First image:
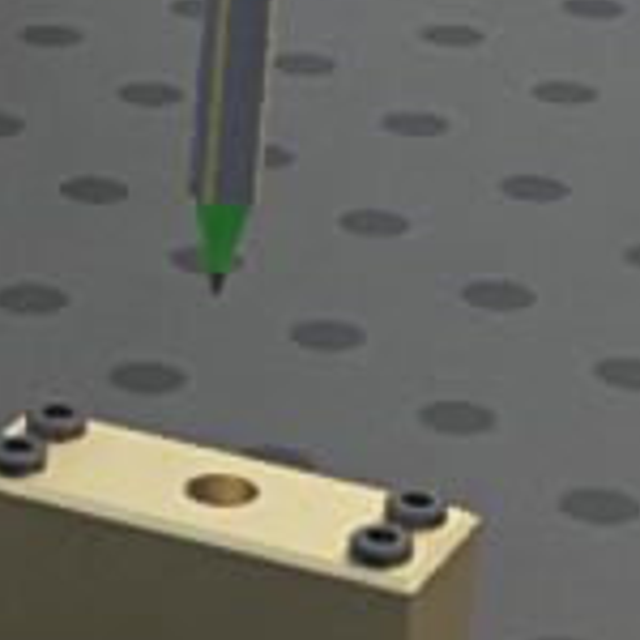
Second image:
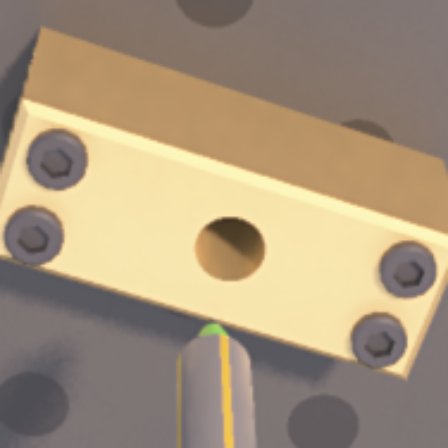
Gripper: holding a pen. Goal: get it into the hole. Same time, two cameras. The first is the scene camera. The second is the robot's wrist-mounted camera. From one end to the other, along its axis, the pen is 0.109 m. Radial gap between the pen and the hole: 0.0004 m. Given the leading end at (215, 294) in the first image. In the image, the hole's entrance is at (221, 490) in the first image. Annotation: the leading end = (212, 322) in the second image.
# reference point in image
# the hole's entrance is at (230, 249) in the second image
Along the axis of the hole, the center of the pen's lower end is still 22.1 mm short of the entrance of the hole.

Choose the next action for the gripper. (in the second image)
Swing the pen's rear end 3° farther from the camera, pivoting on its leading end. Shift the pen 2.0 mm right and 1.5 mm farther from the camera. Then guide it straight in.
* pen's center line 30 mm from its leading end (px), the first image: (237, 20)
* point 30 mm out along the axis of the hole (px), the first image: (237, 231)
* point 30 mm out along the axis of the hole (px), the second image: (231, 369)
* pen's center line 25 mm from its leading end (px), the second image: (215, 429)
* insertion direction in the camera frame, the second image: [-0.07, -0.51, 0.86]
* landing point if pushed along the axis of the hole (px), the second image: (213, 237)
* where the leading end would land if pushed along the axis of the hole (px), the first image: (204, 482)
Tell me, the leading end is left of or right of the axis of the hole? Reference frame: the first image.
left
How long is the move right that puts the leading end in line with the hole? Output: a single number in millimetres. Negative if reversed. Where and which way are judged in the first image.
1.9
